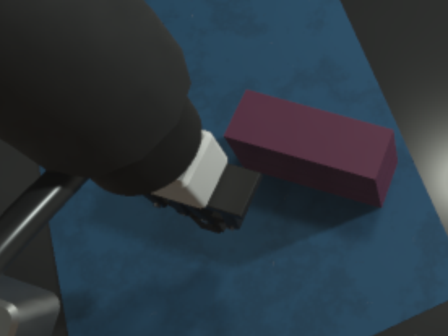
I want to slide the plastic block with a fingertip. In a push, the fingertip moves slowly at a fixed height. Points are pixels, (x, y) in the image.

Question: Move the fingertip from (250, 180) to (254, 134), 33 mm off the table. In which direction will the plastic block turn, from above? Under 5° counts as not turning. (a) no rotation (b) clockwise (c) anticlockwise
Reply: b
